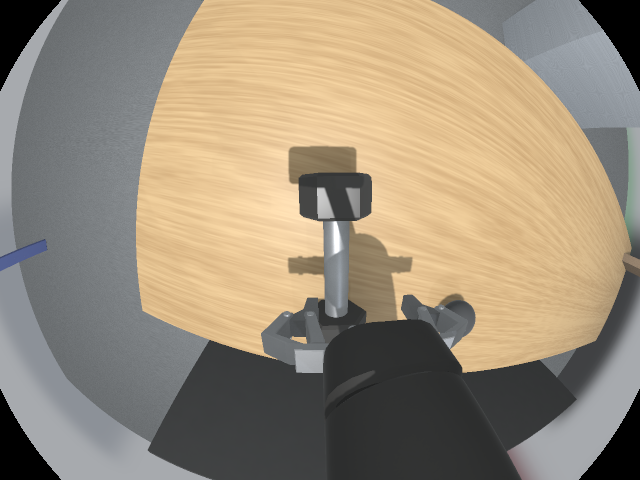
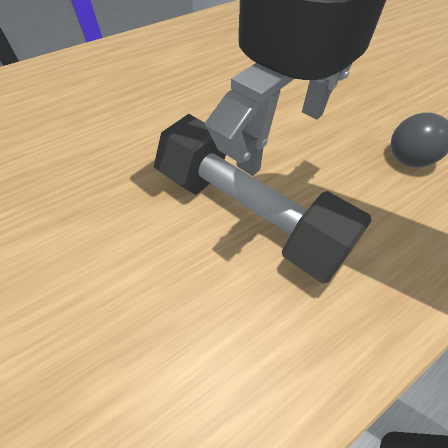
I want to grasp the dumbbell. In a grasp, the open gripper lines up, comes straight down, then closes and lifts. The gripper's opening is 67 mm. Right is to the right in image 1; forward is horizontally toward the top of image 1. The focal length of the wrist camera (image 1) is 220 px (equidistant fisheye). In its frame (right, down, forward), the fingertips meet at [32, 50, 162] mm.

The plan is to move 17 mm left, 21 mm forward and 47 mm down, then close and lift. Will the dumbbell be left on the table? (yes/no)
yes
